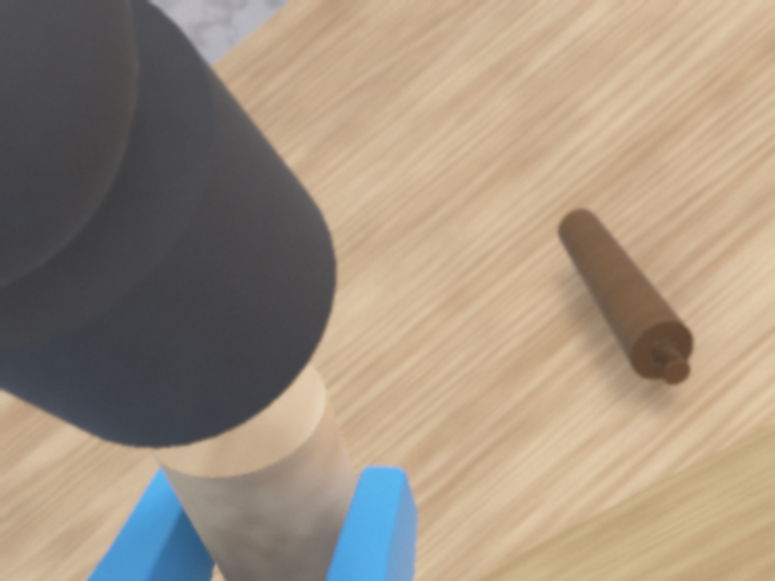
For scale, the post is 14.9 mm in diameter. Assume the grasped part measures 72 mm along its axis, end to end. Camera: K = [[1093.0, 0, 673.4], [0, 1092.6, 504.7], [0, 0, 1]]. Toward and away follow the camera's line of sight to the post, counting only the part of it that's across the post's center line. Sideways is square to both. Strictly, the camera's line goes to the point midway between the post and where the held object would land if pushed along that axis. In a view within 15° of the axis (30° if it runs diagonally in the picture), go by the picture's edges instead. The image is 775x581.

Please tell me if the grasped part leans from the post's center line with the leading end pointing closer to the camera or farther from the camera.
Farther

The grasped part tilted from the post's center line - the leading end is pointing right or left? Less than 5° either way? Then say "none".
Right

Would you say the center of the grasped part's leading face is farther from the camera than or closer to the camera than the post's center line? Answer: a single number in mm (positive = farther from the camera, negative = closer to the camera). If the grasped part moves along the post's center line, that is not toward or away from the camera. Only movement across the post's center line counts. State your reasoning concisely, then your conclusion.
Leading end at (178, 292), post at (235, 408)
Gap along the axis ≈ 15.6 mm
Pushed straight on, it lands at (244, 437)
Its miss has a component of 29.5 px closer to the camera
Scale that way ≈ 8.54 px/mm
Offset = 29.5 / 8.54 = 3.5 mm
=> -3.5

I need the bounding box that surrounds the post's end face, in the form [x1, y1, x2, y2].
[144, 347, 325, 476]

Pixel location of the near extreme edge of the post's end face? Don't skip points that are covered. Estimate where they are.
(262, 467)

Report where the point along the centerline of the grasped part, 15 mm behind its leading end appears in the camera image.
(44, 182)

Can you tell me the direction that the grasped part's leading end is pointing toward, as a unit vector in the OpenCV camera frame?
[0.08, 0.24, 0.97]

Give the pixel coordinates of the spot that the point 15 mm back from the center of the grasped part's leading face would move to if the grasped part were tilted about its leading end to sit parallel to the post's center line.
(91, 103)

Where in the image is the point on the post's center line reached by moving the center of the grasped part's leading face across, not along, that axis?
(170, 263)
